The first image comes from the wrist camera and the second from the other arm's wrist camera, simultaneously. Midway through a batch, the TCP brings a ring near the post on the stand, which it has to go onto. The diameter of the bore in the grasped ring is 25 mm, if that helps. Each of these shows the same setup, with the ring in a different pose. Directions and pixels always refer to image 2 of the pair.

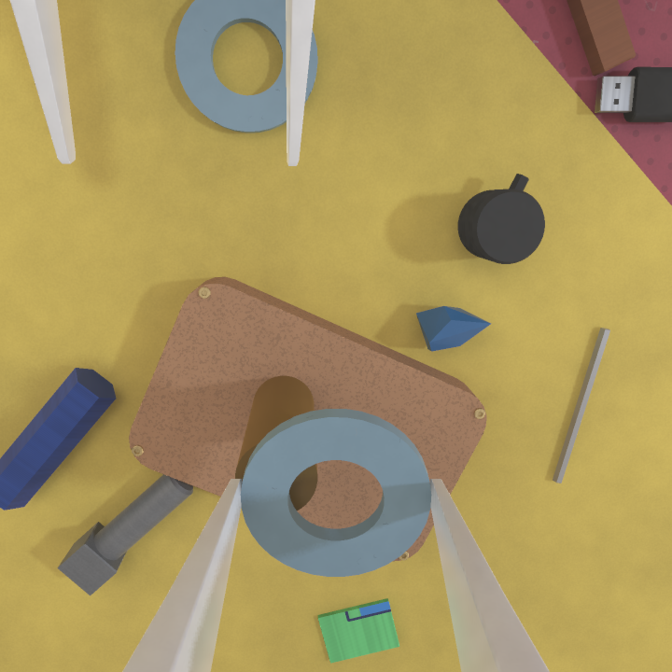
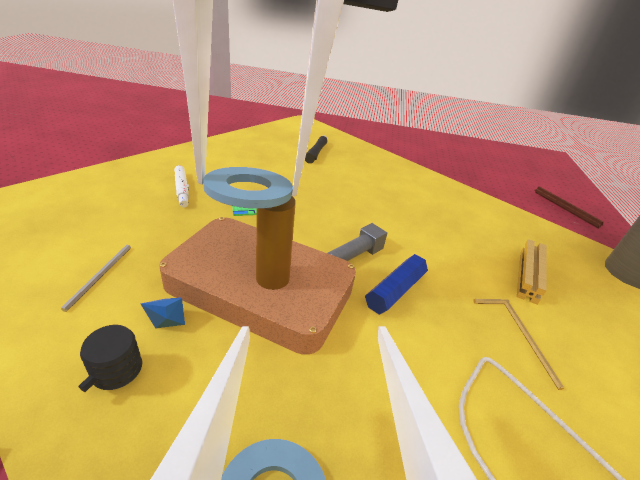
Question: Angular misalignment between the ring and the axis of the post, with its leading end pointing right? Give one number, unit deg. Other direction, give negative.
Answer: -4
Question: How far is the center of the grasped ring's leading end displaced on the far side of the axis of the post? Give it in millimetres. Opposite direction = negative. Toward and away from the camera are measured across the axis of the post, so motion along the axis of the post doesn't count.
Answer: 2.9
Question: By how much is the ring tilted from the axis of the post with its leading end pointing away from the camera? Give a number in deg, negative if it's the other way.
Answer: -8
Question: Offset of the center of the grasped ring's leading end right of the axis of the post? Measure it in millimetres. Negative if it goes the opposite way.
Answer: -15.7
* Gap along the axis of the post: 4.9 mm

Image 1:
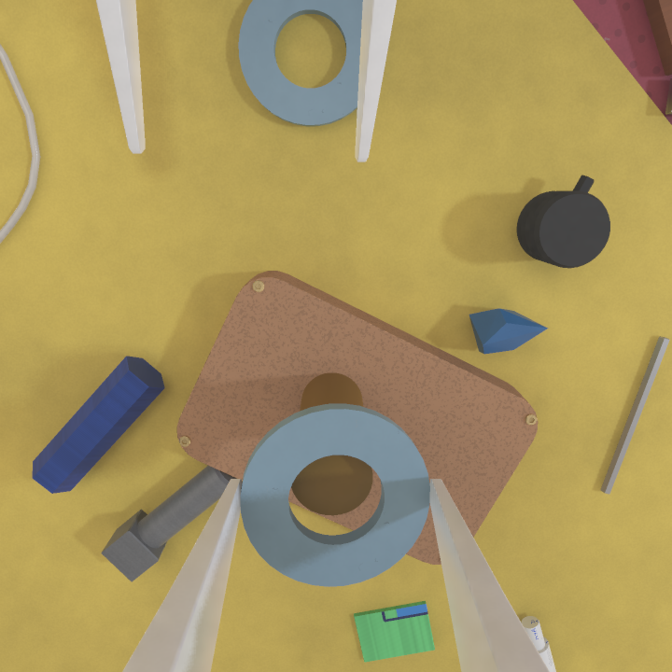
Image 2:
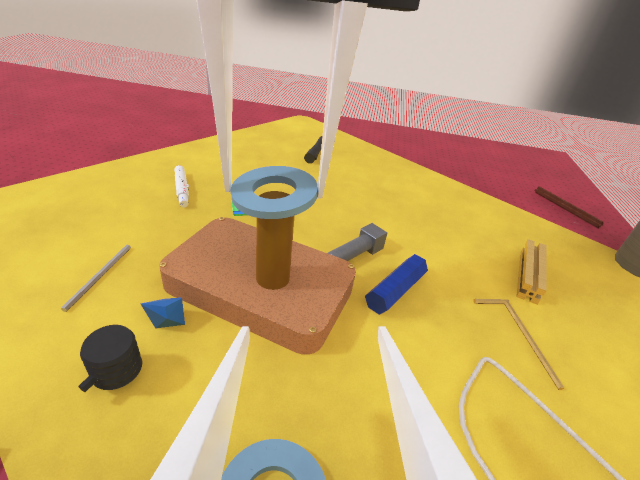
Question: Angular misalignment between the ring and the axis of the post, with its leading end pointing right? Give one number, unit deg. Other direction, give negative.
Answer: 6
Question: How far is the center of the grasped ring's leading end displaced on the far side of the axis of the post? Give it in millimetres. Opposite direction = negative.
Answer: 2.7
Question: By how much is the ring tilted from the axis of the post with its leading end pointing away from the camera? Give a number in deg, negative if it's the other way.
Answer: 2
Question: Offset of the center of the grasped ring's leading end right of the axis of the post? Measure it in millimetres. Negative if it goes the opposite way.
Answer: -0.9
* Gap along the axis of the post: 2.9 mm

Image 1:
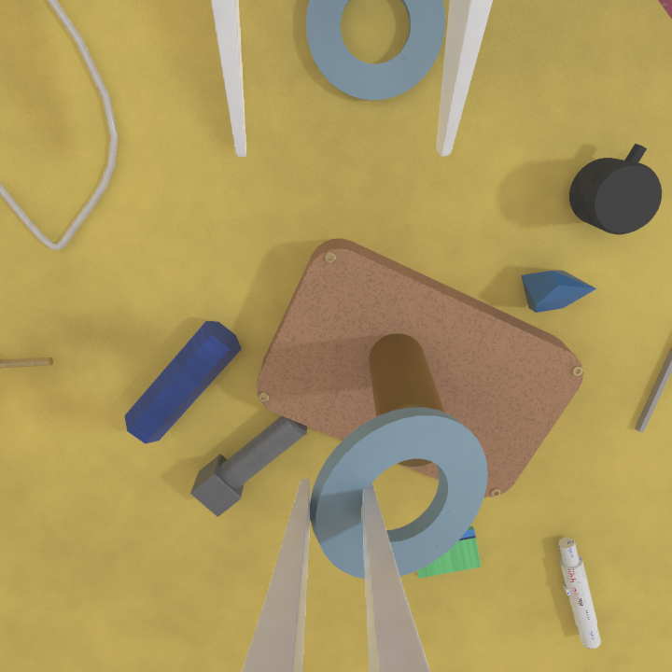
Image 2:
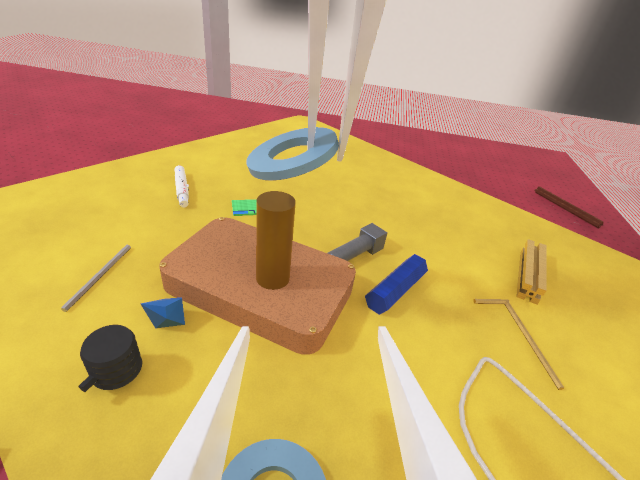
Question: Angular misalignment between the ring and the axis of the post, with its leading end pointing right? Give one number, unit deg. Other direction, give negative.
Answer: 20
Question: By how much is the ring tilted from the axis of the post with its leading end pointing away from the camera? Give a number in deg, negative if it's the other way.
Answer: -1
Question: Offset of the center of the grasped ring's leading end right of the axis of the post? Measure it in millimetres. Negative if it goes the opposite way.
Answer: 8.2
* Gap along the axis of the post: 28.5 mm

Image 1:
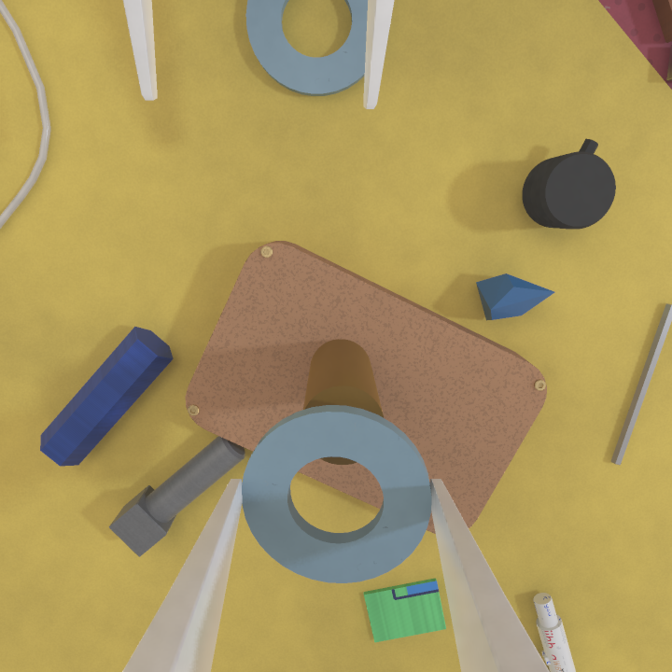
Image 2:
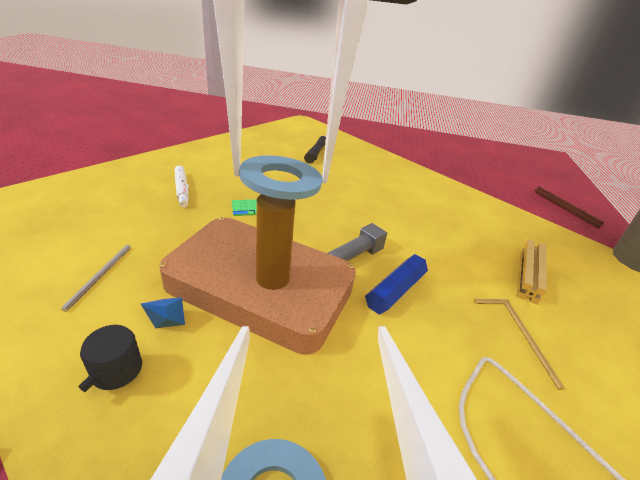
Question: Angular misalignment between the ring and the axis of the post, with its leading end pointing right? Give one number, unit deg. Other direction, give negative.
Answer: -5
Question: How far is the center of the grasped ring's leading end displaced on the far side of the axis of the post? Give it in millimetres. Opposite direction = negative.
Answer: 16.4
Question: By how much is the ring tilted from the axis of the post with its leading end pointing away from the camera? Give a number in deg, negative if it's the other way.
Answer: -3
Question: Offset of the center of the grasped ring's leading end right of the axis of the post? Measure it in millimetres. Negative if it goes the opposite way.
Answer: 2.1
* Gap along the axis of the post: 5.0 mm

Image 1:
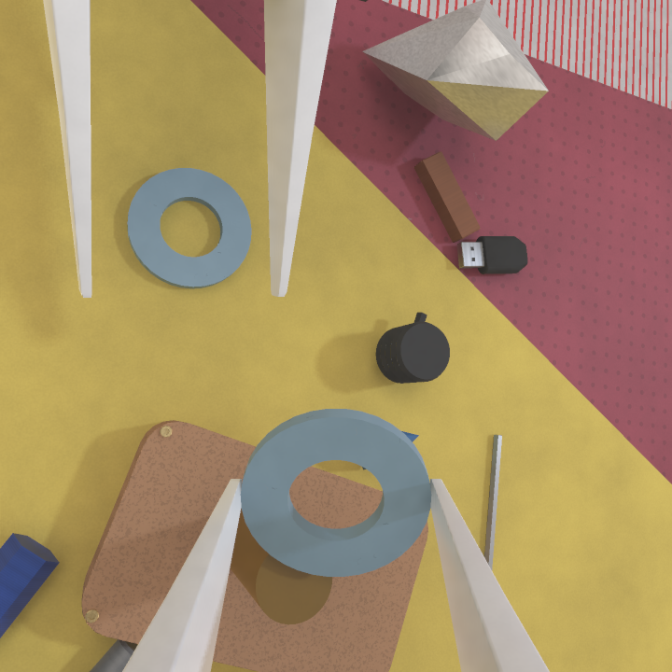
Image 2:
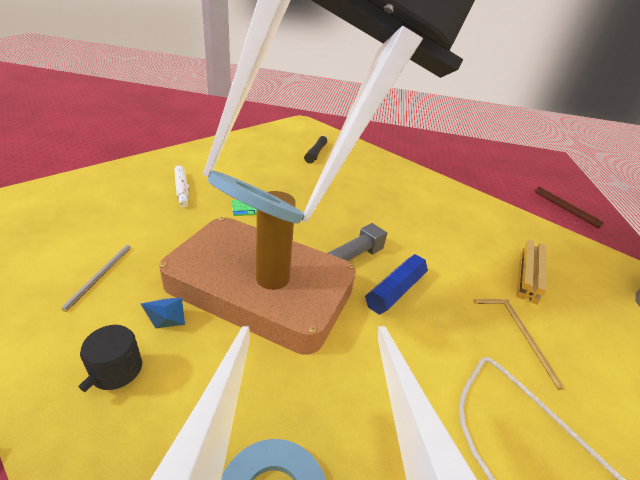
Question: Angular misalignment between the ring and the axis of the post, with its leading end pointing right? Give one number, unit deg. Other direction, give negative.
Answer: -23
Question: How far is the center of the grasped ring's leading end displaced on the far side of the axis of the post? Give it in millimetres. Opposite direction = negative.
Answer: -25.2
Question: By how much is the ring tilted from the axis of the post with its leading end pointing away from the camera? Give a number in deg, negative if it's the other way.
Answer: -26
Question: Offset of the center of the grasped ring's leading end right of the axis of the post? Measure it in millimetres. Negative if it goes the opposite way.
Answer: -11.1
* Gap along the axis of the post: 14.6 mm

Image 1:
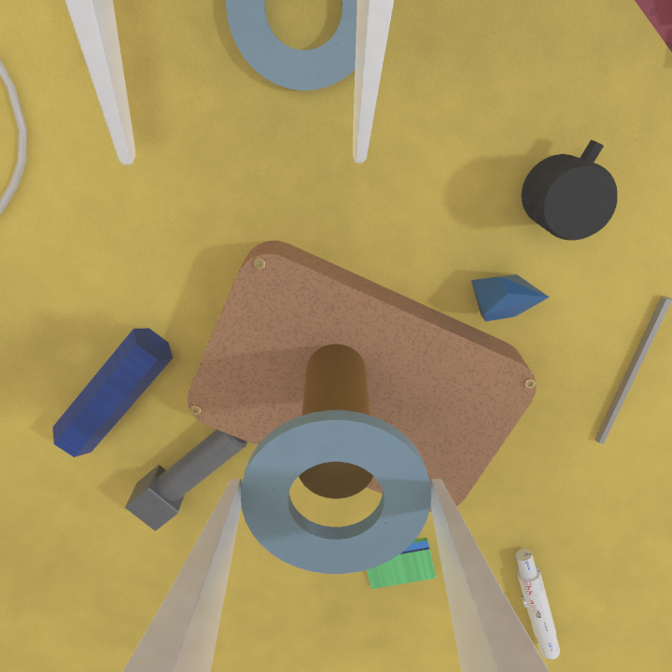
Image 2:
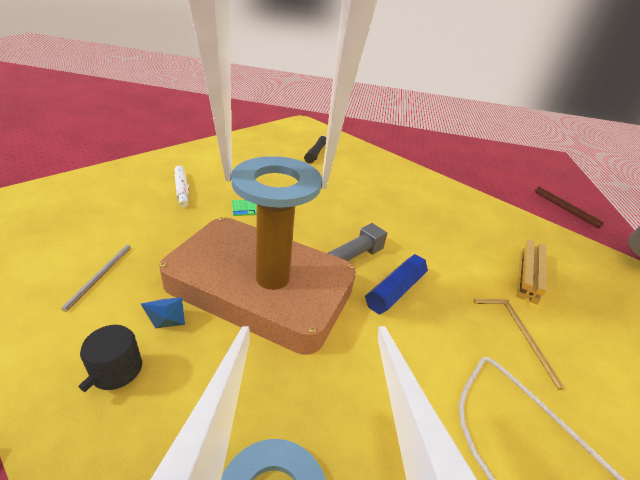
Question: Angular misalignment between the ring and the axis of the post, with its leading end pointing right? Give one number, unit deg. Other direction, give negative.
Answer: 0
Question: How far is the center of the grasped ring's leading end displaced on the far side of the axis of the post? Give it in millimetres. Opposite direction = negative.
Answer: -1.2
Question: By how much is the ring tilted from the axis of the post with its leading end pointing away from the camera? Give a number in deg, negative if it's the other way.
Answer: 0
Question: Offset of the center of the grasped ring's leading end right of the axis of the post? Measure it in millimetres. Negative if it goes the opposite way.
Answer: 0.0
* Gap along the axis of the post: 11.8 mm
